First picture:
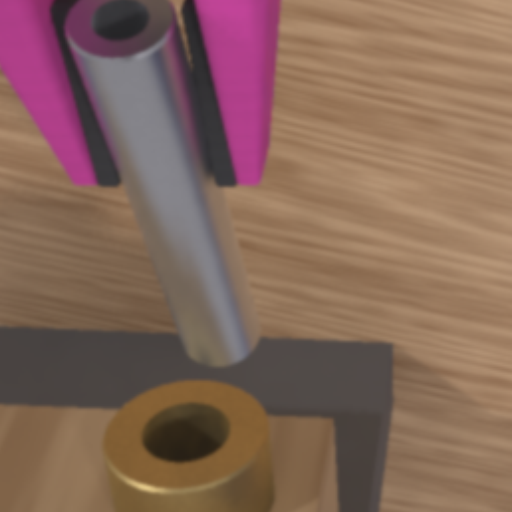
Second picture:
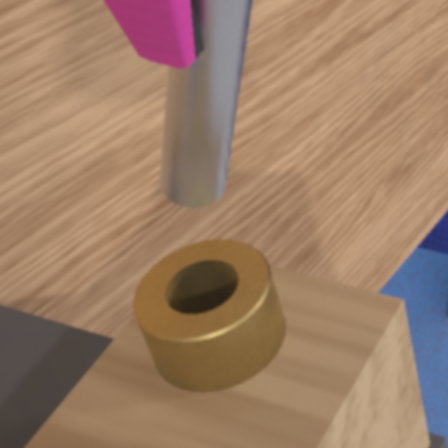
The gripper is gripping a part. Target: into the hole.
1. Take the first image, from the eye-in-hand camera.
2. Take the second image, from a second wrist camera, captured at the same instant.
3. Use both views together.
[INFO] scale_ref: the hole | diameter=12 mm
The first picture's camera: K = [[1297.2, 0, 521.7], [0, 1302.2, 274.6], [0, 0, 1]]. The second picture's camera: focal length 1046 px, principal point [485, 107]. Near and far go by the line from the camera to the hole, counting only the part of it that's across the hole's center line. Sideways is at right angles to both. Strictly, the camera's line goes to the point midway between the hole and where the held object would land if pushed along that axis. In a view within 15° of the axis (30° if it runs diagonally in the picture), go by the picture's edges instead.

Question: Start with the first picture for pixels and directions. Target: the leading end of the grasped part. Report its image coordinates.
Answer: [221, 332]

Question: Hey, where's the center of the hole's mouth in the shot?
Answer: [186, 431]

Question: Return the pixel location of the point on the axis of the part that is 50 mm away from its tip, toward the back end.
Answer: [138, 76]

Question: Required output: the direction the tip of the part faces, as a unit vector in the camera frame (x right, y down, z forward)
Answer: [-0.03, 0.54, 0.84]

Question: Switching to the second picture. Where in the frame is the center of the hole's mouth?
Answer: [202, 286]

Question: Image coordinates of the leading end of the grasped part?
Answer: [193, 182]

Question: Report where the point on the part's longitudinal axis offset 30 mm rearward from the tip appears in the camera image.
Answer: [208, 45]

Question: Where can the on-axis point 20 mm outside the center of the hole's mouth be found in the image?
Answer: [170, 195]

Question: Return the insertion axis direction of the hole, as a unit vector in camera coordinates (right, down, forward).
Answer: [0.08, 0.79, 0.61]

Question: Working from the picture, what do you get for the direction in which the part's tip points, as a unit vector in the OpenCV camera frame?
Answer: [-0.26, 0.67, 0.69]

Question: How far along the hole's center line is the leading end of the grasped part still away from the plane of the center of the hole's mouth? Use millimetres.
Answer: 17 mm

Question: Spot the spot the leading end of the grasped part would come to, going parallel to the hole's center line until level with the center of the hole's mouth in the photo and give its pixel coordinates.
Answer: [218, 258]

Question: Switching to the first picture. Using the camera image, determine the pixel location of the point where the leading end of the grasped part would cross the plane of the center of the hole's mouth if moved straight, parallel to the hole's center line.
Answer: [232, 429]

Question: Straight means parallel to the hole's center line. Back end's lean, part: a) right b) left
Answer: b

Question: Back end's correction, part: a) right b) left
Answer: a

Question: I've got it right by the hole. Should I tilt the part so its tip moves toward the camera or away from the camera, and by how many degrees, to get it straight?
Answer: Tip toward the camera, 20°

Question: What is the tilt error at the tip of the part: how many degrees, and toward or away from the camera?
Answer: 20° away from the camera

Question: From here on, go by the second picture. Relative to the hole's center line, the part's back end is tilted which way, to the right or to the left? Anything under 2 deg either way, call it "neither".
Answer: right

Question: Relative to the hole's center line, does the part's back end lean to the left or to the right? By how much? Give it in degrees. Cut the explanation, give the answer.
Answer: right, 14 deg
